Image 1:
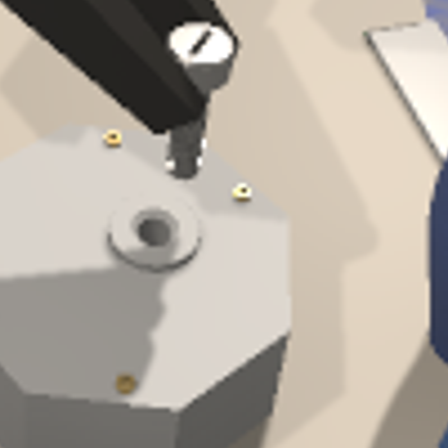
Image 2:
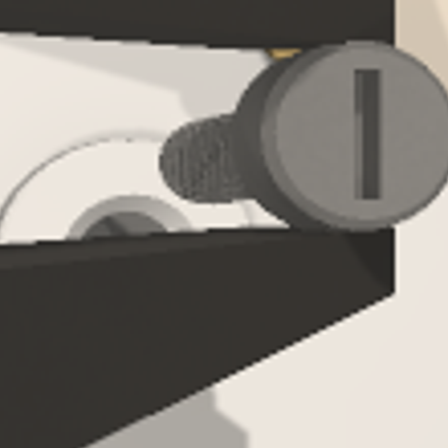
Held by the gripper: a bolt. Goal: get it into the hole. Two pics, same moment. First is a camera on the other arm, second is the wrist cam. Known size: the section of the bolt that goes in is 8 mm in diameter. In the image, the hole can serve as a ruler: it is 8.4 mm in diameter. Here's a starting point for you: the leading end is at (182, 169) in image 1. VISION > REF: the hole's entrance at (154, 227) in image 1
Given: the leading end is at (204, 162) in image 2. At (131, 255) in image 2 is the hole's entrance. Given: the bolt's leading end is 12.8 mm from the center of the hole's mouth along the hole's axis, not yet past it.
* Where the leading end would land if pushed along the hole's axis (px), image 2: (160, 162)

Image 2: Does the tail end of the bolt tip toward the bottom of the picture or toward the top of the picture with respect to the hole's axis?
Up

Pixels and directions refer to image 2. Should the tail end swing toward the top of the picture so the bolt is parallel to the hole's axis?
No
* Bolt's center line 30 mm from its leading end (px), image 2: (326, 141)
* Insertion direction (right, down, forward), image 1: [-0.03, 0.75, 0.66]

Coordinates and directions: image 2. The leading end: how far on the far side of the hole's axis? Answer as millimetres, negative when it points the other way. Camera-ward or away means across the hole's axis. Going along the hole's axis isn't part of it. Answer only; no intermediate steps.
1.6
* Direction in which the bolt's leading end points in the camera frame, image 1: [-0.06, 0.79, 0.61]
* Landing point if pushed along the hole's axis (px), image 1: (178, 205)
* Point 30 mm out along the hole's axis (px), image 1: (163, 140)

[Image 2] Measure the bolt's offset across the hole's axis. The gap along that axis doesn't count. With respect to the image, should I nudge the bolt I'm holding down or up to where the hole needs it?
down
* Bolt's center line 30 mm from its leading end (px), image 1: (196, 72)
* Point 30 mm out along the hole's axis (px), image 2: (239, 268)

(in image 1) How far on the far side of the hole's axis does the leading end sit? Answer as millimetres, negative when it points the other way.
7.8

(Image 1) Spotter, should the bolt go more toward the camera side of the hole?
Yes

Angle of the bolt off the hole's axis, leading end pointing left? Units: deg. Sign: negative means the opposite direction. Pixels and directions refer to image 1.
1.3

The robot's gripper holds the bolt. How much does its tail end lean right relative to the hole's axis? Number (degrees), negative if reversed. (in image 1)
1.3
